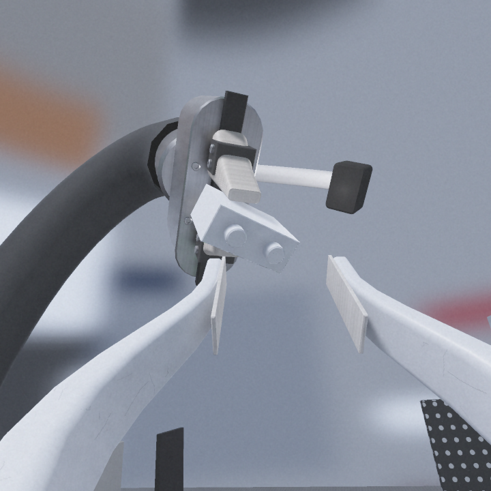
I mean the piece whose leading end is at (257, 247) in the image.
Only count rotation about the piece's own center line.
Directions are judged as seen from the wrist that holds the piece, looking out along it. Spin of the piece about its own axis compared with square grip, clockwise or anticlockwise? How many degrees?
18.6 degrees anticlockwise
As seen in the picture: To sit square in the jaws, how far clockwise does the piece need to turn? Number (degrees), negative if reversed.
-18.6
